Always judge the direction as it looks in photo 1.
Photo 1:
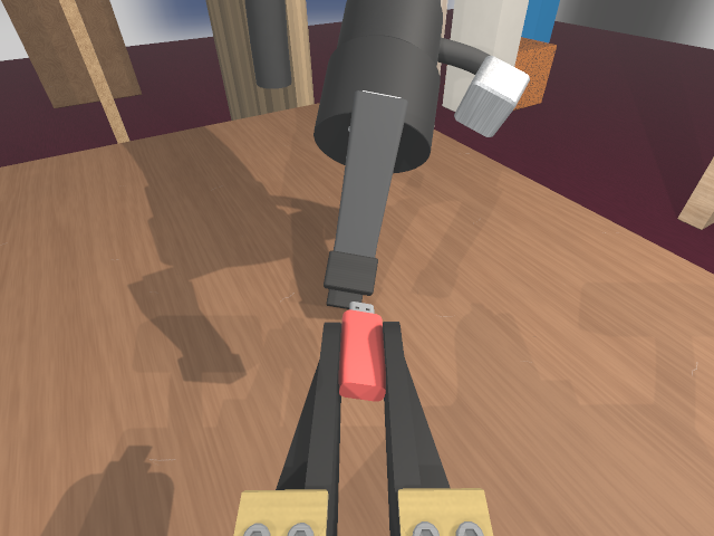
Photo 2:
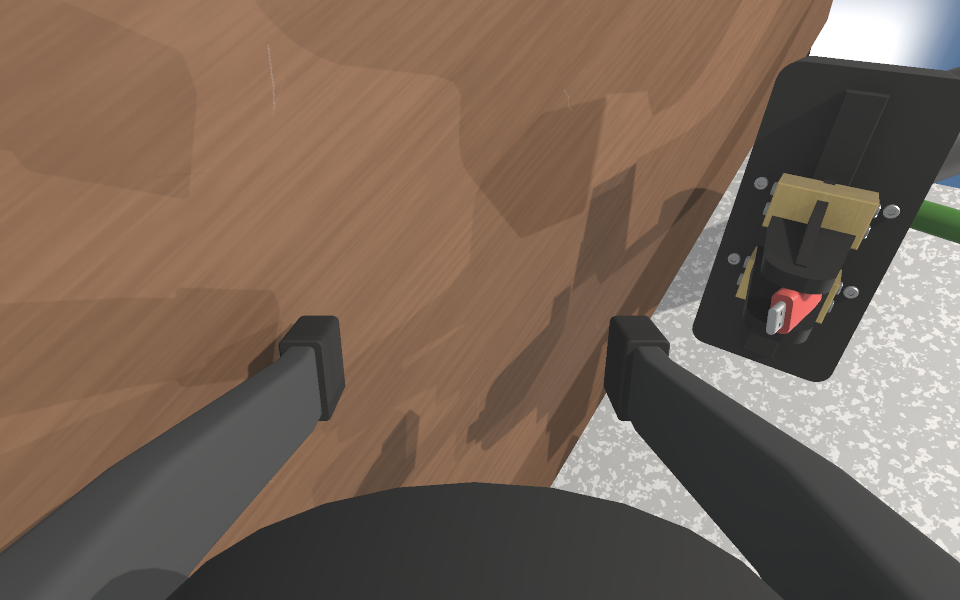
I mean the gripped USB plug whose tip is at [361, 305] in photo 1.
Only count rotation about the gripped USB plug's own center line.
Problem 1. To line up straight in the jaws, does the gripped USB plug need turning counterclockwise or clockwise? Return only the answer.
Counterclockwise

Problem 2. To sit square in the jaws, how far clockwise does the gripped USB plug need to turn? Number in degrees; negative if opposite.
-12

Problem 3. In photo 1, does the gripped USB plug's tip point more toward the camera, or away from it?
Away
